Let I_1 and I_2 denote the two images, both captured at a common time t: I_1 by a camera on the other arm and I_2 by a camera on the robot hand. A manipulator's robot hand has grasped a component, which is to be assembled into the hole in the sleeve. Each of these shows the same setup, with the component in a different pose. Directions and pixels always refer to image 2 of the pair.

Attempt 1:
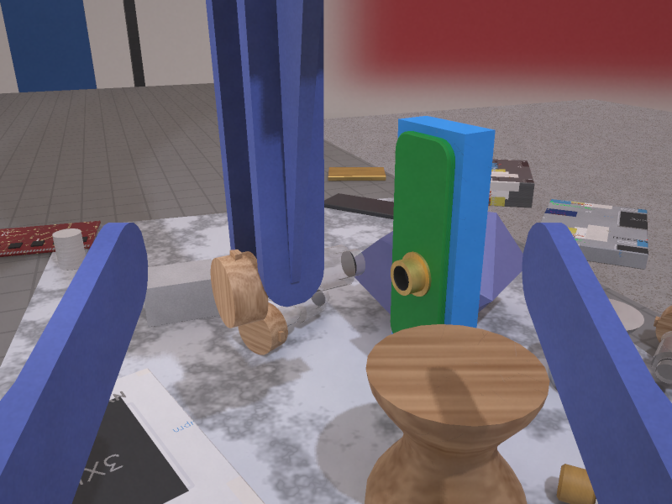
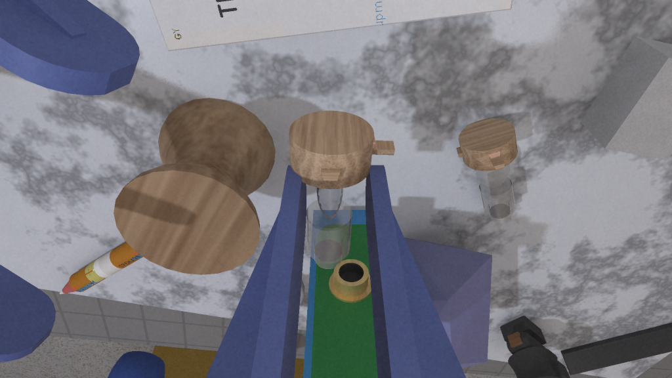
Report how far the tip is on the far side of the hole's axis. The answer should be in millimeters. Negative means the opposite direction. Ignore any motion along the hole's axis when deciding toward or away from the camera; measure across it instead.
-16.2
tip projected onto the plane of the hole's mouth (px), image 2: (328, 305)
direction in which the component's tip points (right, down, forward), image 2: [-0.03, 0.78, 0.62]
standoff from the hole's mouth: 25.5 mm

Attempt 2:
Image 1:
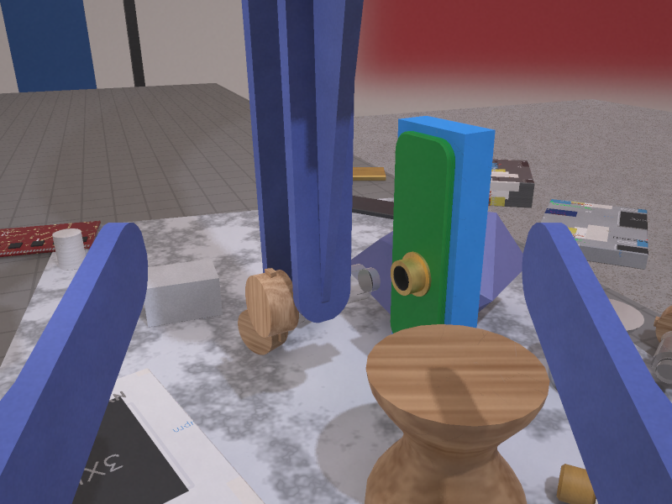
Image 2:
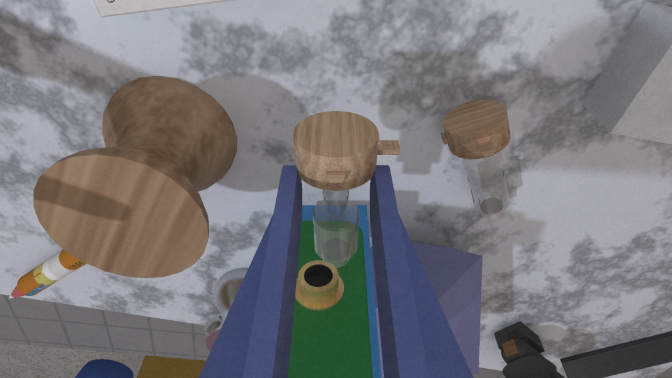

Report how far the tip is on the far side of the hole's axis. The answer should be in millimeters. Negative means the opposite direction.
0.3
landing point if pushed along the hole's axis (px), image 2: (335, 274)
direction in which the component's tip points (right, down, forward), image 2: [0.00, 0.76, 0.64]
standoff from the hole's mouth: 8.6 mm

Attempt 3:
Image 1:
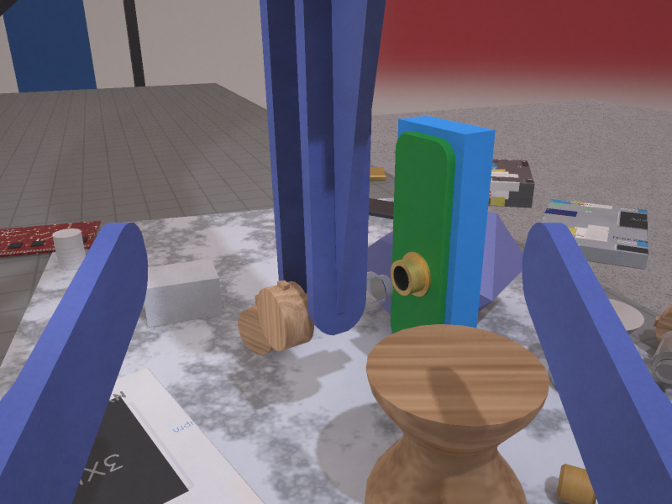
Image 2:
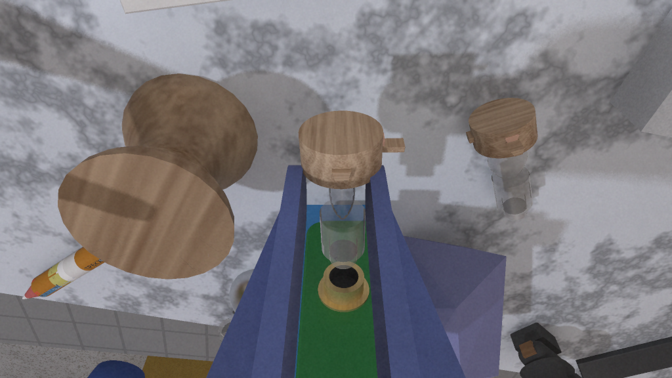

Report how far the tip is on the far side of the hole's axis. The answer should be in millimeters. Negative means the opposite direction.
1.5
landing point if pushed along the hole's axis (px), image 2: (343, 272)
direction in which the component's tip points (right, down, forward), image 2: [0.02, 0.78, 0.62]
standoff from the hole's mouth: 7.0 mm

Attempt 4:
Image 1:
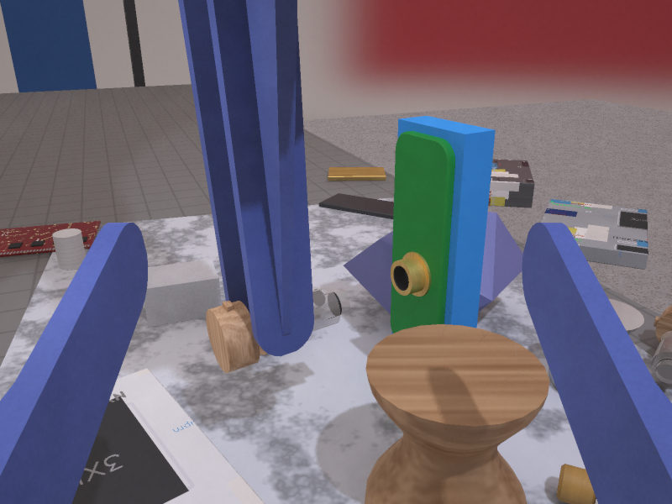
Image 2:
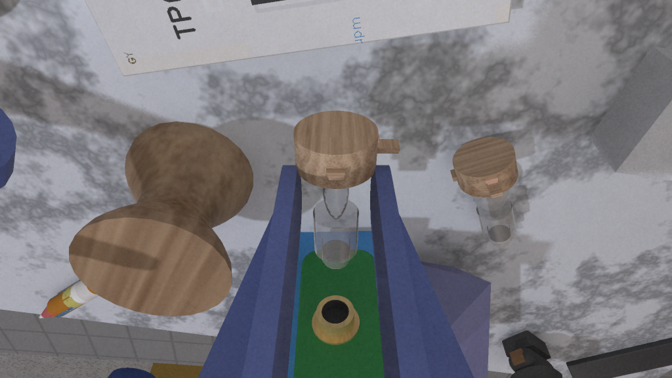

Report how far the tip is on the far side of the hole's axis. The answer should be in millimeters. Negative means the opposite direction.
3.5
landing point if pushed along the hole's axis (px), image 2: (337, 303)
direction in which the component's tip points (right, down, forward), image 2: [0.00, 0.78, 0.62]
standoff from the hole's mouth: 25.6 mm

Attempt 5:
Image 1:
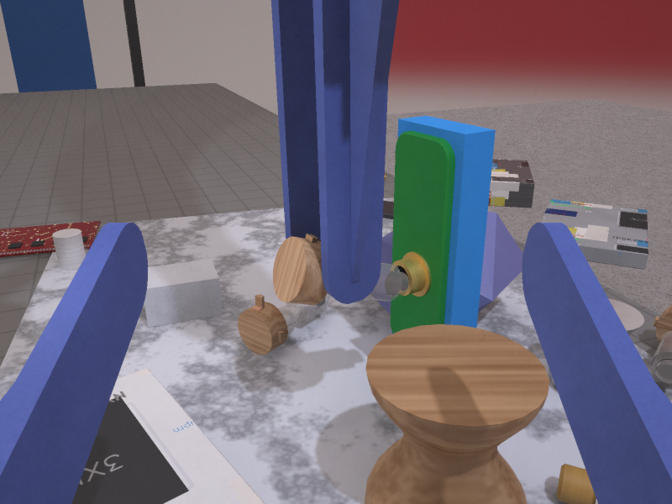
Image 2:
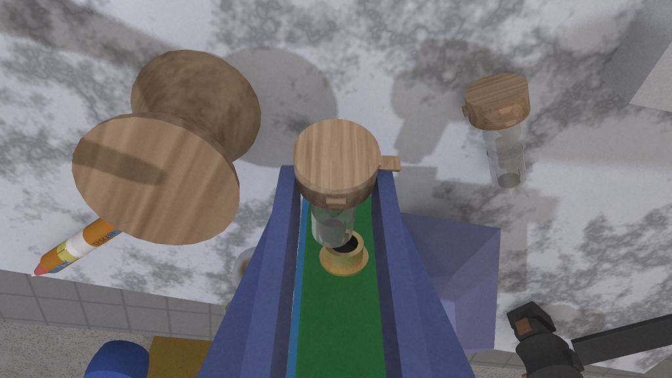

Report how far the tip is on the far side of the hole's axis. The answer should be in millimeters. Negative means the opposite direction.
0.2
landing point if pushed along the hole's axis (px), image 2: (332, 242)
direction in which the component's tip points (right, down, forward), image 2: [-0.03, 0.53, 0.85]
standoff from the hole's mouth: 3.0 mm

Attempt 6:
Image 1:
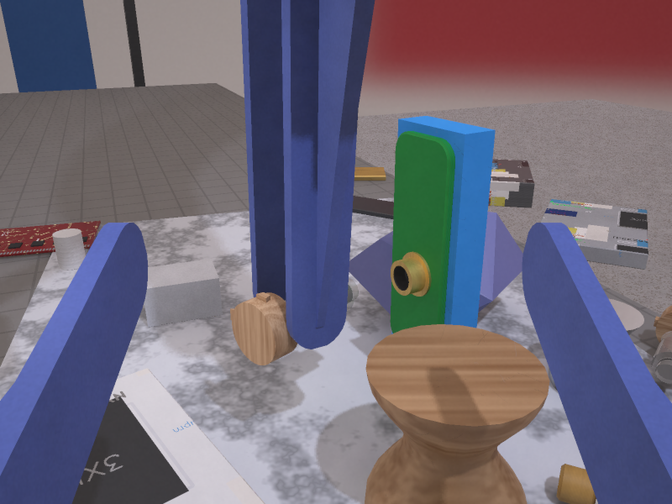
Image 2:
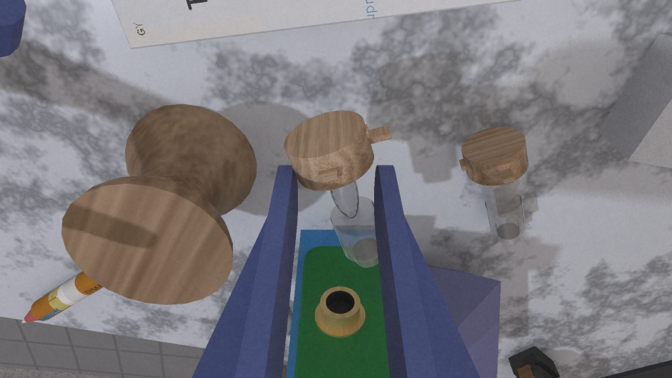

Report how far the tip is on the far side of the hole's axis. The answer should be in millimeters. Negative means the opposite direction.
4.7
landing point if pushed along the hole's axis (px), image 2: (366, 292)
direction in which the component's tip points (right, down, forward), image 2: [0.29, 0.76, 0.59]
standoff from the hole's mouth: 17.5 mm
